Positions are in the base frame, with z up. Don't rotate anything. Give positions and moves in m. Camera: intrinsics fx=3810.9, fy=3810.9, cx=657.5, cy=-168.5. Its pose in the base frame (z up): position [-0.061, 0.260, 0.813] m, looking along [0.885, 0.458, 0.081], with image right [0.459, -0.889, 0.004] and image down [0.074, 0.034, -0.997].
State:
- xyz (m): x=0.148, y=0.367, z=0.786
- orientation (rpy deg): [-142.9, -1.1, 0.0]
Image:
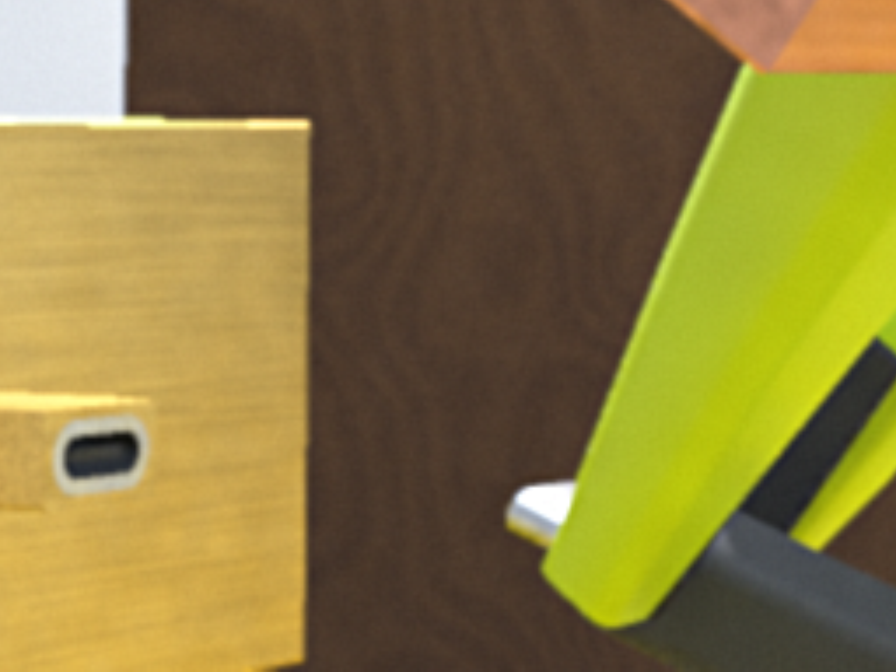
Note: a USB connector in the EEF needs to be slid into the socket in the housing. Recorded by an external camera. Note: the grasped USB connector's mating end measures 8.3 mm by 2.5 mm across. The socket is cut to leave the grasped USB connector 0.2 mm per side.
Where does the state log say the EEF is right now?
x=0.148, y=0.367, z=0.786
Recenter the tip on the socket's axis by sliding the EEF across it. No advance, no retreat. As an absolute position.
x=0.148, y=0.367, z=0.788
